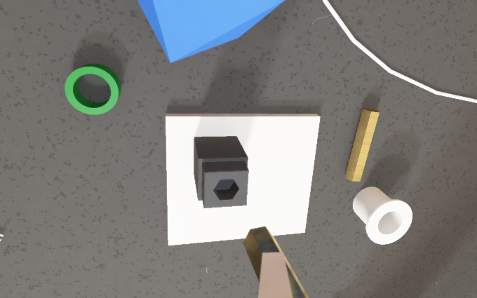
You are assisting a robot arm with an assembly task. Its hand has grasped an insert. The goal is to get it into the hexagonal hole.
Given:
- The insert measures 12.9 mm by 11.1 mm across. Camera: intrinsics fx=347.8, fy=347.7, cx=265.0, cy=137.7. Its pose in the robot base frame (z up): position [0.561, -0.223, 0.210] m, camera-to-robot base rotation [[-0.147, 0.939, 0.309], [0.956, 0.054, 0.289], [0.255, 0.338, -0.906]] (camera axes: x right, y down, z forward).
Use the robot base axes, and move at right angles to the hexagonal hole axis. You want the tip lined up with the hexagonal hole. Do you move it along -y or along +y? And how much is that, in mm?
-y, 6.5 mm

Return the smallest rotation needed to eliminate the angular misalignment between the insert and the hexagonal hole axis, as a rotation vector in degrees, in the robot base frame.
[2, 4, 0]

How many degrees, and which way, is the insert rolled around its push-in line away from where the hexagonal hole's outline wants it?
6.2° counterclockwise.

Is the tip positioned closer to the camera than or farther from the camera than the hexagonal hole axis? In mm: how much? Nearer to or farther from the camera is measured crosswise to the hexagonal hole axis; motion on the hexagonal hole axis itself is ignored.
farther, 2.5 mm

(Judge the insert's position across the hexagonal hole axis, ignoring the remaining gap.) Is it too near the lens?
No

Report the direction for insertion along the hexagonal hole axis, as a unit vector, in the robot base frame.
[0.00, 0.00, -1.00]

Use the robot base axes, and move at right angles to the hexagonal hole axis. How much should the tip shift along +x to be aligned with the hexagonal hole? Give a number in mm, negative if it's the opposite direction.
0.1

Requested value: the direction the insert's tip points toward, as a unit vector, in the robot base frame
[0.06, -0.03, -1.00]

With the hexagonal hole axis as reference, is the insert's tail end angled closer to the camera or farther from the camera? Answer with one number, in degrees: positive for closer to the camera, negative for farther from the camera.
2.6
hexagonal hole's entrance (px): [226, 189]
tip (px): [258, 239]
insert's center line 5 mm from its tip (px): [261, 246]
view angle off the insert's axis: 36.3 degrees
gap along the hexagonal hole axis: 42.6 mm
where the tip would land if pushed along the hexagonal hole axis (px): [238, 189]
